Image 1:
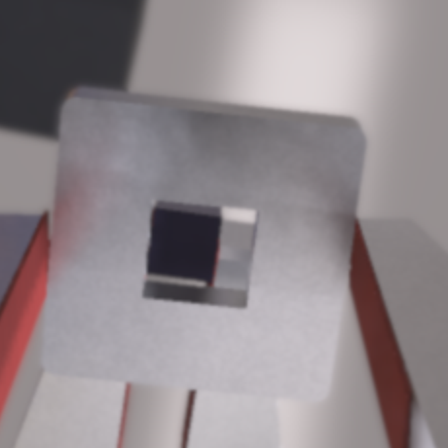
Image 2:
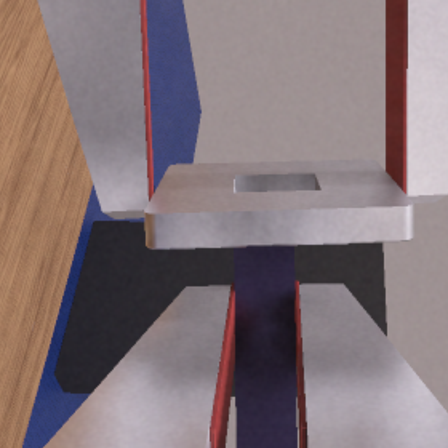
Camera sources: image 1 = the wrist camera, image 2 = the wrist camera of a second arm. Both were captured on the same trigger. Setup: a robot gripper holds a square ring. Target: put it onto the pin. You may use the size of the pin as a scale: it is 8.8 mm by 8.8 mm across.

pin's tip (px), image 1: (184, 245)
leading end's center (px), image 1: (201, 237)
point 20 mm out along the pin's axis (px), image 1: (181, 289)
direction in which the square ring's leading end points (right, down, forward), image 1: [0.01, -0.22, 0.98]
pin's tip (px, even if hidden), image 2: (264, 240)
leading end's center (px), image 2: (276, 213)
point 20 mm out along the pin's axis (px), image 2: (263, 108)
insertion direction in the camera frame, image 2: [0.02, 1.00, -0.06]
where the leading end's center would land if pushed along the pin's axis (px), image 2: (277, 239)
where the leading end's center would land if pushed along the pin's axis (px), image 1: (200, 230)

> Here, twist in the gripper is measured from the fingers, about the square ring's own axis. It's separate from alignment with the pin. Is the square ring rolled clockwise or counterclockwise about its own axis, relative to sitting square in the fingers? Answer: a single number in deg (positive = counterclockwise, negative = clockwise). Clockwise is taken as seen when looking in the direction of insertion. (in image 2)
-6

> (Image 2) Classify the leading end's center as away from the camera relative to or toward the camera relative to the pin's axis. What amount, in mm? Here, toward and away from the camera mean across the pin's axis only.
away, 2.2 mm

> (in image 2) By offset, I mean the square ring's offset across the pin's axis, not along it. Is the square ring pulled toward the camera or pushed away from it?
pushed

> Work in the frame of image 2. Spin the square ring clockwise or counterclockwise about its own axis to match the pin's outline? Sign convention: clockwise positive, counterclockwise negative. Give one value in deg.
2

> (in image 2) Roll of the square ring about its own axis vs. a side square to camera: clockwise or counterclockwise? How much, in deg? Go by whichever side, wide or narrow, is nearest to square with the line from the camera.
counterclockwise, 1°

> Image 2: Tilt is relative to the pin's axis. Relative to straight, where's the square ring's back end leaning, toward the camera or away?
It's leaning toward the camera.

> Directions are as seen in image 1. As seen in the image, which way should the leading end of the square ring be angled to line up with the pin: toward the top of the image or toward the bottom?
bottom

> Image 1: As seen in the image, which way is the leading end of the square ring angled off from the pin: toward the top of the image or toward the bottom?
top

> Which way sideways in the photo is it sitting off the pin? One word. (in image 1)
right
